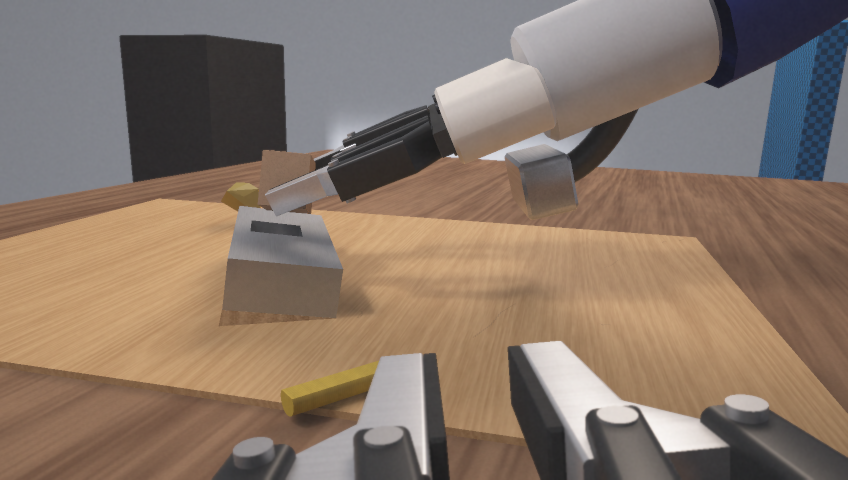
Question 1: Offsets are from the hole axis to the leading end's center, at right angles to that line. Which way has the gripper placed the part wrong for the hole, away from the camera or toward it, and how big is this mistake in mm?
Toward the camera, 4 mm.

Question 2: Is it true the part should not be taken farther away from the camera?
No

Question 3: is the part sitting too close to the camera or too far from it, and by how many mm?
too close to the camera, 4 mm

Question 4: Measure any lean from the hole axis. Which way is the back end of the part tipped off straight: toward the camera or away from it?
The back end is tipped away from the camera.

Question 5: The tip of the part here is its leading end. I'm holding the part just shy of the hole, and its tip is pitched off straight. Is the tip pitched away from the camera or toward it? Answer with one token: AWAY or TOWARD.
TOWARD

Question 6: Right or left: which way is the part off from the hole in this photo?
It's off to the right.

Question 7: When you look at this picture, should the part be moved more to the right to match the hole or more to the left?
left

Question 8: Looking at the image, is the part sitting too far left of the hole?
No
